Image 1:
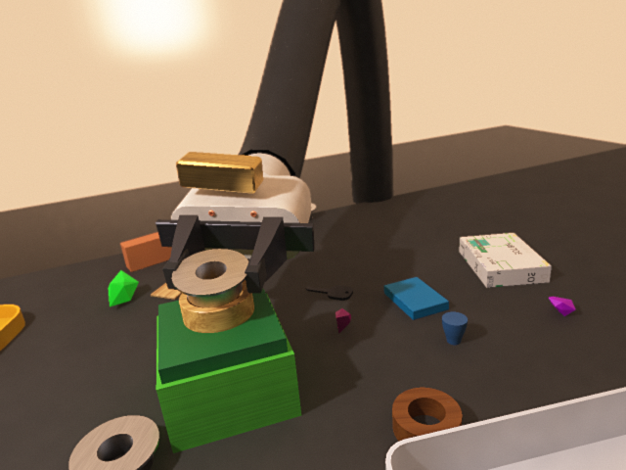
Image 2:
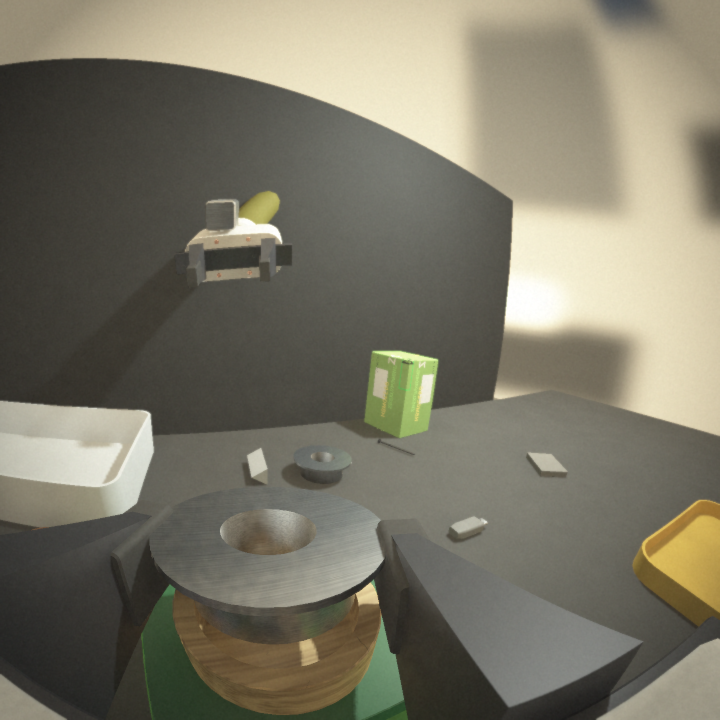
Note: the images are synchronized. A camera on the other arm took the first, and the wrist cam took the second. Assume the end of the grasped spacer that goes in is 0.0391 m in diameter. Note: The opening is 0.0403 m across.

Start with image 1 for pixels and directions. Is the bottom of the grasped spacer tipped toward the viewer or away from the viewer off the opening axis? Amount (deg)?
9.7 degrees away
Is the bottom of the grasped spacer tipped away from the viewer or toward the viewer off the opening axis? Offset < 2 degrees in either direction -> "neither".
Away
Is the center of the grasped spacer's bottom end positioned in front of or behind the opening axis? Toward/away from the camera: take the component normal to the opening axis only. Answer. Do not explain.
In front
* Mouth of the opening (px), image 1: (215, 292)
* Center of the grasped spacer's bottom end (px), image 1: (215, 289)
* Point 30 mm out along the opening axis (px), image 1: (208, 254)
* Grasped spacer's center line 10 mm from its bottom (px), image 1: (212, 278)
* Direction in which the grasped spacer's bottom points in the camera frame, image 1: [0.05, 0.85, 0.53]
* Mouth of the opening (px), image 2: (275, 600)
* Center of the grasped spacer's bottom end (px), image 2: (273, 587)
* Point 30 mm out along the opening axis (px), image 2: (271, 505)
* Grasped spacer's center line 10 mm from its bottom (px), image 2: (270, 554)
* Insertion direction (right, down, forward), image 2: [-0.10, 0.98, 0.14]
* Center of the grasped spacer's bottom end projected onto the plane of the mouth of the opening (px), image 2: (273, 595)
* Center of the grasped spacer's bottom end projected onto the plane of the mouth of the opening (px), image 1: (215, 293)
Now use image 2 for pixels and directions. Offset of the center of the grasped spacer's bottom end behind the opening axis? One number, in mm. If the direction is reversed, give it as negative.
+2
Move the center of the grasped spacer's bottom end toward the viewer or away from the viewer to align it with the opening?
Toward
